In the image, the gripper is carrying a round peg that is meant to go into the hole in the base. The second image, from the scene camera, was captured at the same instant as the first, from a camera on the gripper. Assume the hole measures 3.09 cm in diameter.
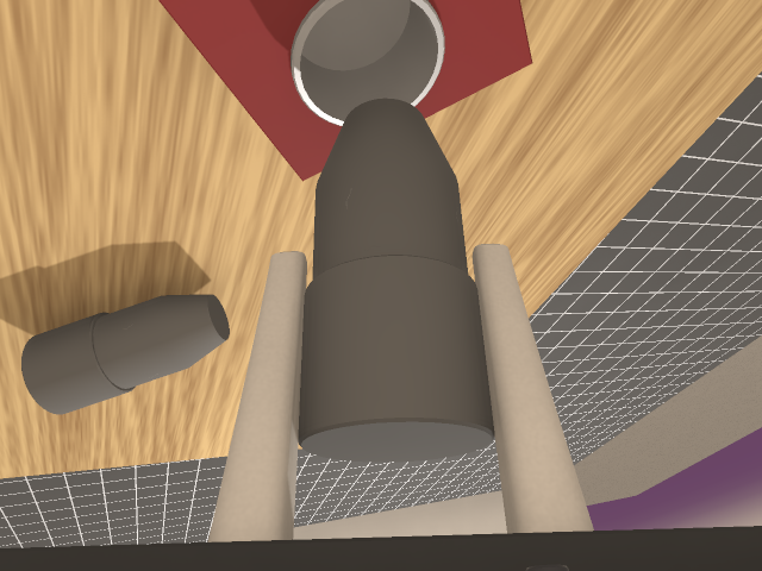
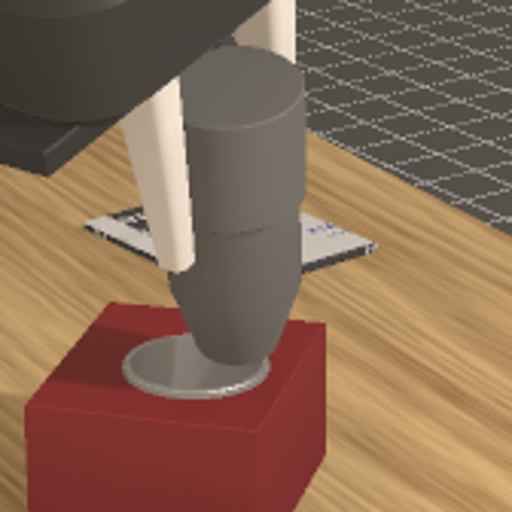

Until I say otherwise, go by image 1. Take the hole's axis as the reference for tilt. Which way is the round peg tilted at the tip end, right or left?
Right
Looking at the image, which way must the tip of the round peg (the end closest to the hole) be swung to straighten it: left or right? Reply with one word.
left
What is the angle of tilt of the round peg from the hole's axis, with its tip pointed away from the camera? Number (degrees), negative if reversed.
-4
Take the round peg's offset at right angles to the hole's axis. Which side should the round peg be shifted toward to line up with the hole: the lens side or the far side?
the lens side
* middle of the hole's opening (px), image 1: [370, 63]
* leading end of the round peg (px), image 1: [384, 129]
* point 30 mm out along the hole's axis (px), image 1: [408, 153]
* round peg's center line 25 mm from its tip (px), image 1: [388, 221]
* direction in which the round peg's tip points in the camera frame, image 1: [-0.03, -0.89, 0.46]
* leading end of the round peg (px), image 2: [237, 339]
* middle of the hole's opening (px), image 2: [195, 361]
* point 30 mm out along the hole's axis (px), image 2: [193, 243]
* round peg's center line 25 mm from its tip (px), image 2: [234, 253]
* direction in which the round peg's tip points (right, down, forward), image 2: [0.11, 0.78, 0.62]
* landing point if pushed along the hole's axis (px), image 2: [237, 372]
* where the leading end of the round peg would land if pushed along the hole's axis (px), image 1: [375, 107]
